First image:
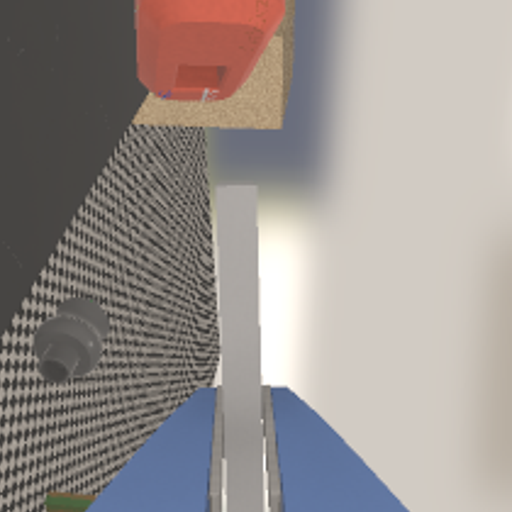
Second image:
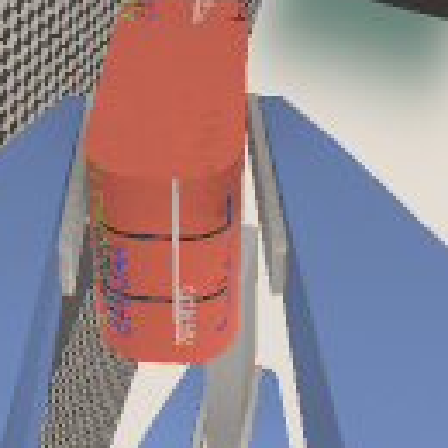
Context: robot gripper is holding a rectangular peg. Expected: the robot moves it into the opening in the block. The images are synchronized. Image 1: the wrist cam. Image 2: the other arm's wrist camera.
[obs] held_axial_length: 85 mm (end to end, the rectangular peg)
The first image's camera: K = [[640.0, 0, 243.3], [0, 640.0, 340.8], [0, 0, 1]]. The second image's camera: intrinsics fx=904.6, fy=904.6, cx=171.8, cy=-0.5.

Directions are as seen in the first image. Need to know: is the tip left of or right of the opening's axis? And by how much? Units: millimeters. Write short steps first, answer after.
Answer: Tip at (237, 184), opening at (200, 79)
Gap along the axis ≈ 13.6 mm
Pushed straight in, it lands at (235, 99)
Its miss has a component of 34.7 px right
Scale that way ≈ 6.48 px/mm
Offset = 34.7 / 6.48 = 5.4 mm
So: 5.4 mm right
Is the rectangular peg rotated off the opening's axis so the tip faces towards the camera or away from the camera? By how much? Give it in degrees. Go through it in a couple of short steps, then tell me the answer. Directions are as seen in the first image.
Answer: If it were straight, the rectangular peg would be seen about 82° from end-on
It's seen about 85° from end-on
Its rear end leans 85 - 82 = 3° away from the camera, so its tip points towards the camera
So: 3° towards
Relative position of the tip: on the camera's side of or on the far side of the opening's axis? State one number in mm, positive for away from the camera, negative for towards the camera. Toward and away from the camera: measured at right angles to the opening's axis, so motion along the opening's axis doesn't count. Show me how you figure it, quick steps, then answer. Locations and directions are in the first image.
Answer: The first image: tip at (237, 184), opening at (200, 79)
The second image: tip at (231, 246), opening at (182, 229)
Let g be the gap along the axis, d the offset away from the first image's camera, and s the offset to the right in the first image
s ≈ 5.4 mm
In the first image it looks 16.1 mm out along the axis: 0.96 g + 0.28 d - 0.01 s = 16.1
In the second image it looks 2.8 mm out along the axis: 0.71 g - 0.69 d + 0.16 s = 2.8
Solving: g = 13.6 mm, d = 11.2 mm
So: 11.2
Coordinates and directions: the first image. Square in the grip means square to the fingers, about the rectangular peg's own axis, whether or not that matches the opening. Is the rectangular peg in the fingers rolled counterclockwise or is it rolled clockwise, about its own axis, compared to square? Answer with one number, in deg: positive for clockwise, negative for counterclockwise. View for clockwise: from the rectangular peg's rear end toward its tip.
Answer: -1
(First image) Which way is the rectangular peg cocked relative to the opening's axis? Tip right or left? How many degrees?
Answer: 1° left
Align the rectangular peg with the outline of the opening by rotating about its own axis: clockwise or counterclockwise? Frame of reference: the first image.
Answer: clockwise
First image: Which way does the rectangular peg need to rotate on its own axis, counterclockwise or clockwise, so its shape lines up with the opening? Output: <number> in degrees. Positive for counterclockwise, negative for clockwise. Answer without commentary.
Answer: -11
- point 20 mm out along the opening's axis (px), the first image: (203, 219)
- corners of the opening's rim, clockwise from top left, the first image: (179, 66), (228, 67), (217, 91), (174, 90)
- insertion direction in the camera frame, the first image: [-0.02, -0.99, -0.11]
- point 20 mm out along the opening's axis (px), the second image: (183, 325)
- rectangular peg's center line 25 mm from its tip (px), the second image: (231, 346)
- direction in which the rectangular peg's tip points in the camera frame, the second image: [-0.04, -0.84, -0.54]
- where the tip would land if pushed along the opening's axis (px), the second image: (233, 181)
